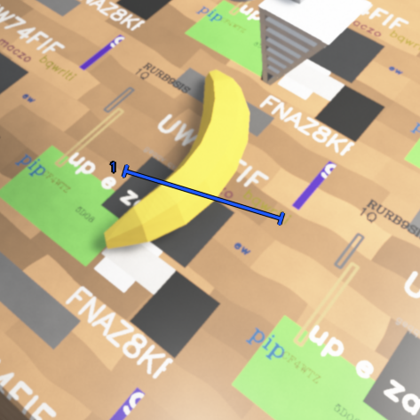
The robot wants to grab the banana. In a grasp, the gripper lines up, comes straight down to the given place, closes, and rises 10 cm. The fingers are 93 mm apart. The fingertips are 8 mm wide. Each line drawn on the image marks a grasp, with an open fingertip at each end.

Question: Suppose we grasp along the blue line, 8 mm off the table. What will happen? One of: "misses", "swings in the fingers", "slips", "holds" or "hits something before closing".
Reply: holds
